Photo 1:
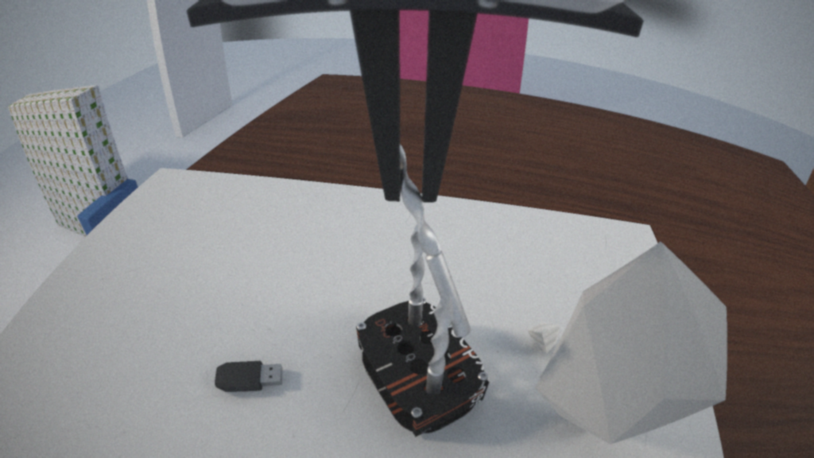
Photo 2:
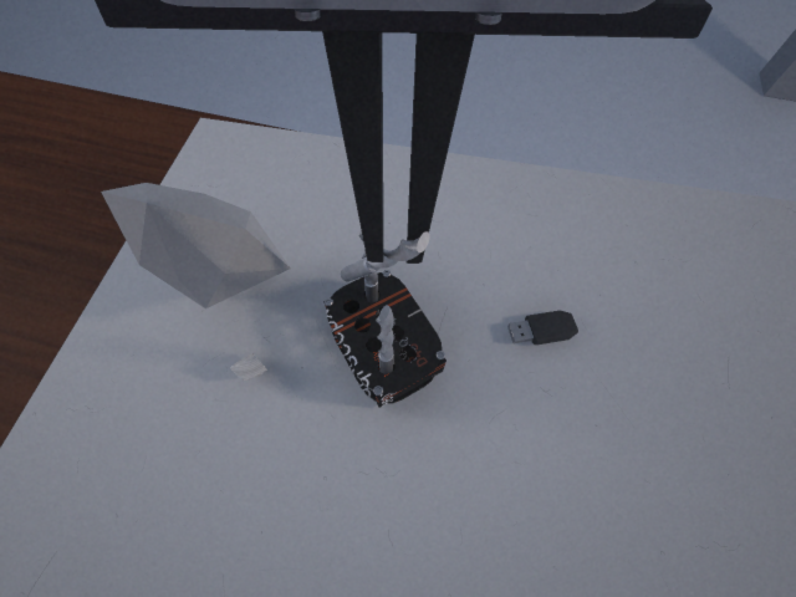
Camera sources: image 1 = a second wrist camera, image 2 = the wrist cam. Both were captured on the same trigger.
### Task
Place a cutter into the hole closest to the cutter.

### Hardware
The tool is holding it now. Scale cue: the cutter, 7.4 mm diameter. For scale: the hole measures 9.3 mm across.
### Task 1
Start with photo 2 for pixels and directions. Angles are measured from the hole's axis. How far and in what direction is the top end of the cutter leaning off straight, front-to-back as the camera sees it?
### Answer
27° toward the camera
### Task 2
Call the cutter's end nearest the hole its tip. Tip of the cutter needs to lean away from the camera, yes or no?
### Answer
No
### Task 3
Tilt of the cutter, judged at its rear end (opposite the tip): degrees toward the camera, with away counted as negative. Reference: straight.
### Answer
27°
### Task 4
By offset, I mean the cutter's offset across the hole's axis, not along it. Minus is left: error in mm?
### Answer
1 mm
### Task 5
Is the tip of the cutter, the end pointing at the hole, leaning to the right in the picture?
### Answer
No
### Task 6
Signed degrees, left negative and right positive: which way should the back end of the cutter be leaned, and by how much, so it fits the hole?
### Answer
-16°
